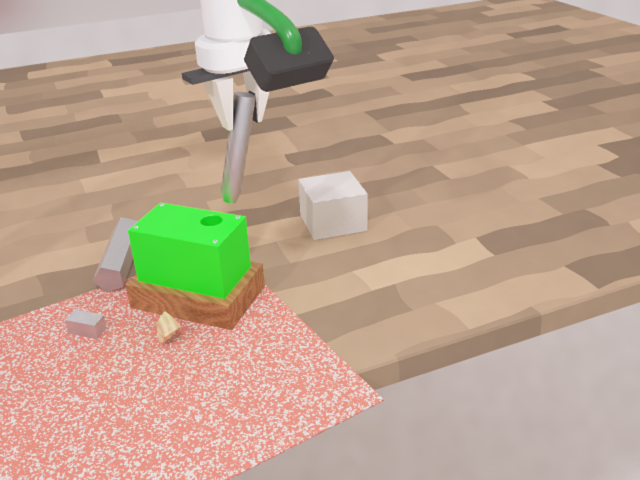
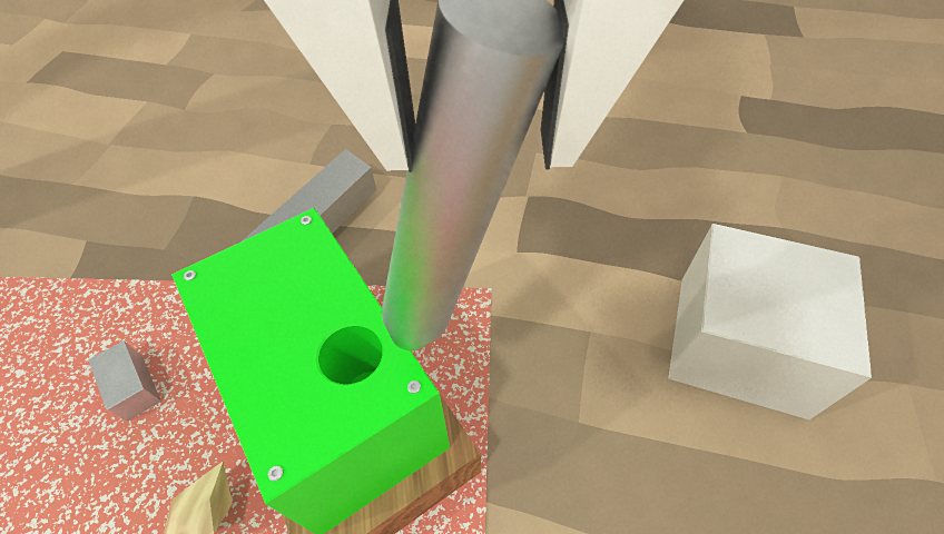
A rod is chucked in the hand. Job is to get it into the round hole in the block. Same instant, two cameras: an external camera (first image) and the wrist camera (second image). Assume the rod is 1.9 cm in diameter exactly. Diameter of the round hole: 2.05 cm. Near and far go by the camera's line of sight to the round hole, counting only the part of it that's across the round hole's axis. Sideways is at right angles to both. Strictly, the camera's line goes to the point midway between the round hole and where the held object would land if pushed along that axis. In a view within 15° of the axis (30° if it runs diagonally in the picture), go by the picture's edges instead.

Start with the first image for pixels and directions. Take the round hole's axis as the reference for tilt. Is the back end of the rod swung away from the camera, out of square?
Yes
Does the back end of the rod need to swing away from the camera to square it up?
No
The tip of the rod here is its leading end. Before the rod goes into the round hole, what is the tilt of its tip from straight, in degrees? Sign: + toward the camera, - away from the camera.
+5.2°
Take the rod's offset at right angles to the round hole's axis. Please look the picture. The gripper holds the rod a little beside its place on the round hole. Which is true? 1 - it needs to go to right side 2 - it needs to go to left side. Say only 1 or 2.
2
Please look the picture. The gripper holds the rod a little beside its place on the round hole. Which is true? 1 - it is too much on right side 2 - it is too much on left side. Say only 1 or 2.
1
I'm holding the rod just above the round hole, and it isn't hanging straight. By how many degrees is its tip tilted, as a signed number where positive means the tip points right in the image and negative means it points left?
-13.7°
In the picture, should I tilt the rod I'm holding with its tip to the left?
No
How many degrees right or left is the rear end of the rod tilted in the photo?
13.7° right.
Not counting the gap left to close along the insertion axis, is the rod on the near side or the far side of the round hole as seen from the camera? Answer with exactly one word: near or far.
far
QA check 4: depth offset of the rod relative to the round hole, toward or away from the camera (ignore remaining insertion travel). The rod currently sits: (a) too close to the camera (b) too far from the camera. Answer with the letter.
b
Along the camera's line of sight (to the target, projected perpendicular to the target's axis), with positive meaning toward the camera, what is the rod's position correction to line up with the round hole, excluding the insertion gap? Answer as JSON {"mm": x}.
{"mm": 9}
